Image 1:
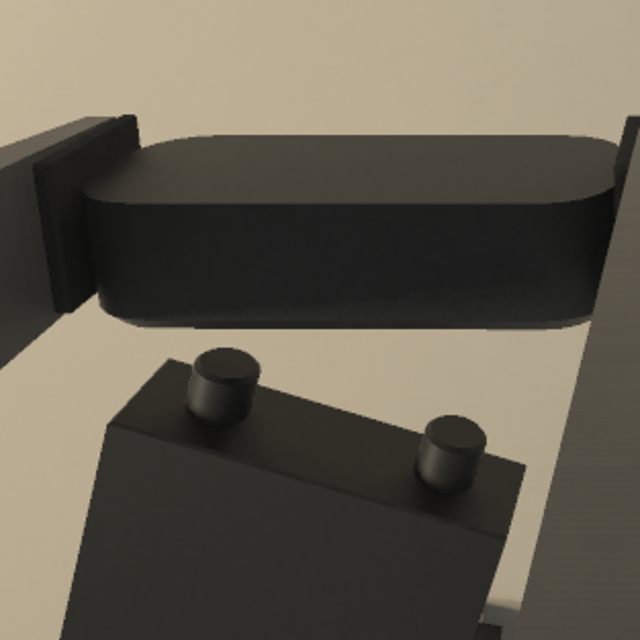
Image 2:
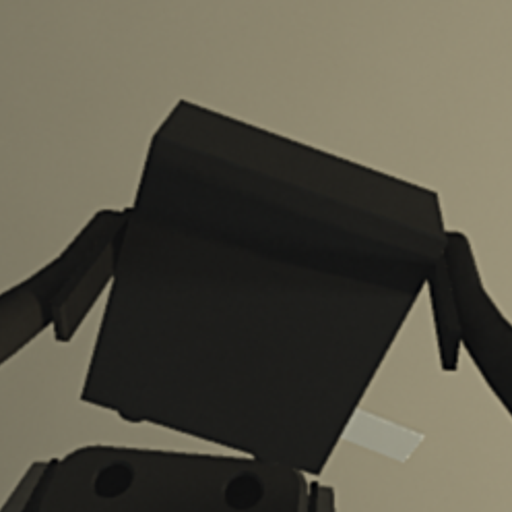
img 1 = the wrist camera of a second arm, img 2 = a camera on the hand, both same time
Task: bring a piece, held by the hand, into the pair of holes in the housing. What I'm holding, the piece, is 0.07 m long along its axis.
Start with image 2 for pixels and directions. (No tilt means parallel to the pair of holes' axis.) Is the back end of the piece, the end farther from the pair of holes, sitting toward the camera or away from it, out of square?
Toward the camera
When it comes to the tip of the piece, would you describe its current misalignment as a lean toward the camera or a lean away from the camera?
Away
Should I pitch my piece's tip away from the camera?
No.
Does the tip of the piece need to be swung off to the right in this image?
Yes.
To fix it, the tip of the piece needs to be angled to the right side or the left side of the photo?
It needs to be angled to the right side.
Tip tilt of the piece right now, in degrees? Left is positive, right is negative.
+18°
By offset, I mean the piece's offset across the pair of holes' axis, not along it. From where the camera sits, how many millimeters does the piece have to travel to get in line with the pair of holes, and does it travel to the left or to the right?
6.1 mm, to the left
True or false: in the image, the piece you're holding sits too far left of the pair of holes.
False
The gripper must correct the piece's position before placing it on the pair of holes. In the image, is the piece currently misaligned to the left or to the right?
To the right
